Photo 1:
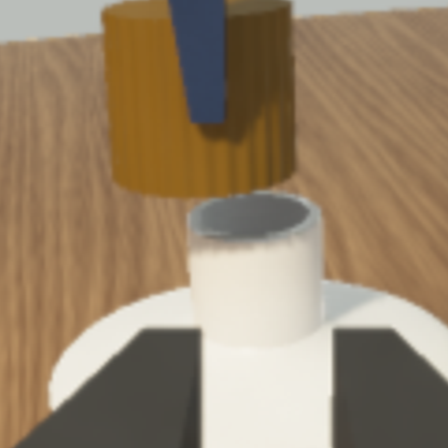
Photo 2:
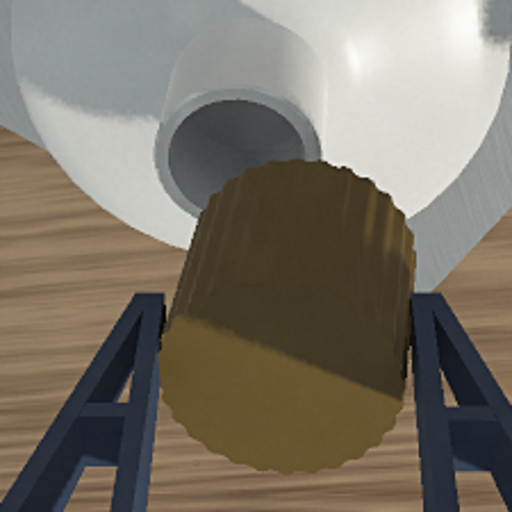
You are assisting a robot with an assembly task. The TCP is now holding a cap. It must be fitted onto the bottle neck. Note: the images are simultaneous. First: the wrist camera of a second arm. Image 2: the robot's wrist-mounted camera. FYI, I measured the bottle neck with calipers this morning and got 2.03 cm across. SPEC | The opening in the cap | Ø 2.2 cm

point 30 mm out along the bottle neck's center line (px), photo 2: (211, 313)
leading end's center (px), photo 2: (303, 254)
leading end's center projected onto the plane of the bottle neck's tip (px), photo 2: (307, 207)
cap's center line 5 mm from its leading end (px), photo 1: (202, 136)
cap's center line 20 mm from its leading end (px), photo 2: (282, 361)
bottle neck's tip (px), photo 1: (253, 213)
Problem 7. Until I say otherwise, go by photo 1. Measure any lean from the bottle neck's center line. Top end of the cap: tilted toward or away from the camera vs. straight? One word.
away
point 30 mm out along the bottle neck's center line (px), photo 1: (243, 16)
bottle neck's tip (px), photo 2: (236, 161)
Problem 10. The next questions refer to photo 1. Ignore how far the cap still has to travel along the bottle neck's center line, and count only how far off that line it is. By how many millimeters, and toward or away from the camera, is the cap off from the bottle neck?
8.2 mm toward the camera.
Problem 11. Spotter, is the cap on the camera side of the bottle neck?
Yes
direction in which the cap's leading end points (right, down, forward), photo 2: [0.21, -0.62, 0.76]
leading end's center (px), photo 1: (204, 171)
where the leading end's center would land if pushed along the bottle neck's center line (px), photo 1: (208, 237)
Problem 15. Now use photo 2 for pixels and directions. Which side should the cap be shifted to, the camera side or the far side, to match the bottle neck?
The camera side, 5.5 mm.
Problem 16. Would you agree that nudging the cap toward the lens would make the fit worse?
No
